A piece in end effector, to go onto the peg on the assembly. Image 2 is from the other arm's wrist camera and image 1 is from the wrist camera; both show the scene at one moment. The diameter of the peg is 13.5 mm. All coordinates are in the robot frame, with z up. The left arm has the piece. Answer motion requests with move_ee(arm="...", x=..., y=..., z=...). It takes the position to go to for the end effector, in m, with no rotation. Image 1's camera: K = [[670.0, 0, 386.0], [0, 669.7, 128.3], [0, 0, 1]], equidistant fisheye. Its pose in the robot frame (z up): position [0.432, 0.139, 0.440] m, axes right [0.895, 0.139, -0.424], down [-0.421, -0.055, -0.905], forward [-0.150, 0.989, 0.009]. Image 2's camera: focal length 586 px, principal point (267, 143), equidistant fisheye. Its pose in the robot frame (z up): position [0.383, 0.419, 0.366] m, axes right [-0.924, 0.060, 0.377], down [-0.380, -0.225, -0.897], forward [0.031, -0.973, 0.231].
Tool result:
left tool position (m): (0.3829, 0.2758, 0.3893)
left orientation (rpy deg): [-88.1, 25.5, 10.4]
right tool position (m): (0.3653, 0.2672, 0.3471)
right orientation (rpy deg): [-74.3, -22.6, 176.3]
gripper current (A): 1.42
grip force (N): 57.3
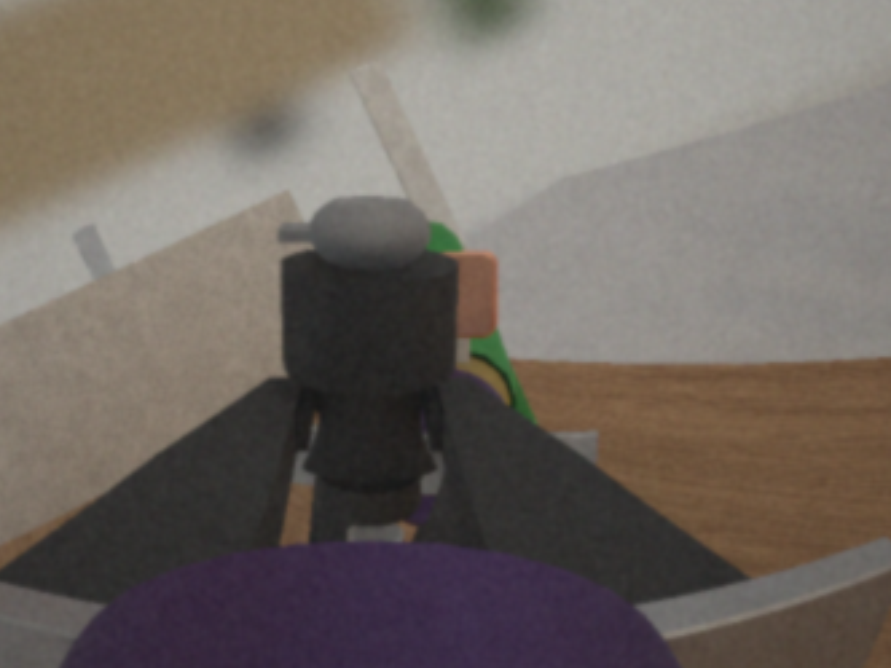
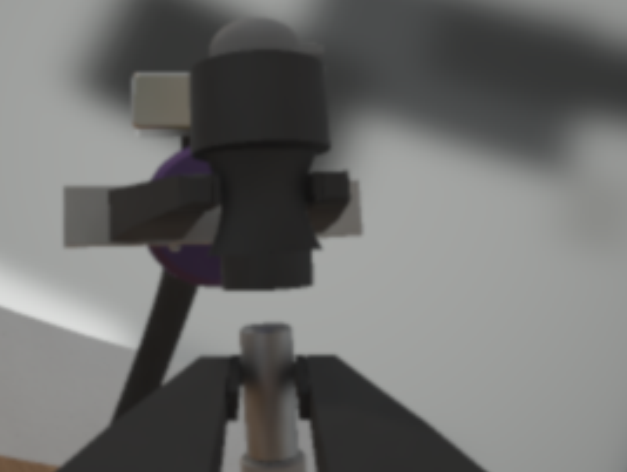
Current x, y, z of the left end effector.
(0.3829, 0.2758, 0.3893)
